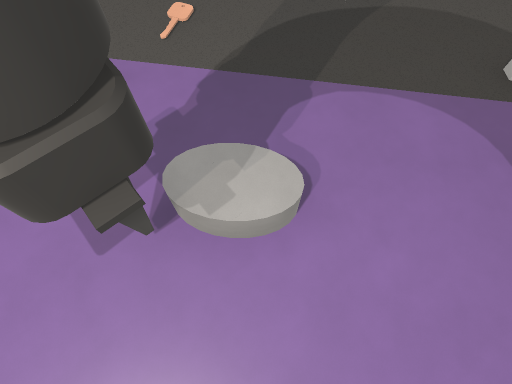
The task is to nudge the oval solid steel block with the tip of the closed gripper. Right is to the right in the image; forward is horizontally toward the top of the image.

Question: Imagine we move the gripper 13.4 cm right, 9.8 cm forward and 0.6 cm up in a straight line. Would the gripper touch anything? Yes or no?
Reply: Yes
